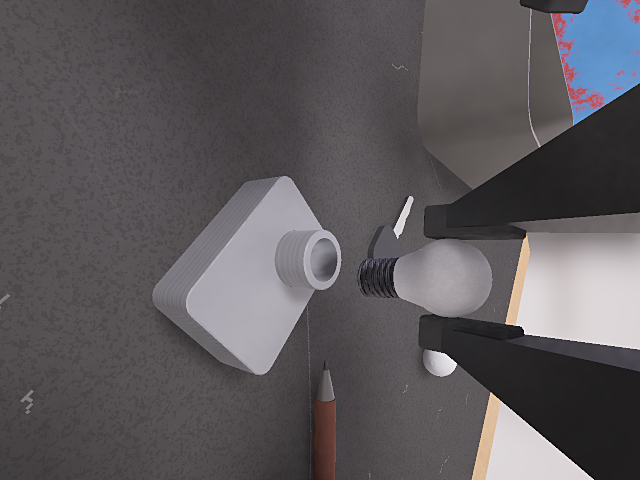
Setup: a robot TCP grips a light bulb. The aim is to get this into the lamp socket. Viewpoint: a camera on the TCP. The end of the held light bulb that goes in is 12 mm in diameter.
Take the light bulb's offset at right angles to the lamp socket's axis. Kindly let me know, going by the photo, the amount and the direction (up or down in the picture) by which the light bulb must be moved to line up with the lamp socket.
Up, 4.6 mm

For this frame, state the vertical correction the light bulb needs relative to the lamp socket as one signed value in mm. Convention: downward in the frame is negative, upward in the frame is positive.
+4.6 mm

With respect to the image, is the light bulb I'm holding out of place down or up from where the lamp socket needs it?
down

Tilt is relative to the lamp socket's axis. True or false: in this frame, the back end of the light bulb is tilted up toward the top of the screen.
True

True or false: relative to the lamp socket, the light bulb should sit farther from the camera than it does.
False

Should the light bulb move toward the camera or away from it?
toward
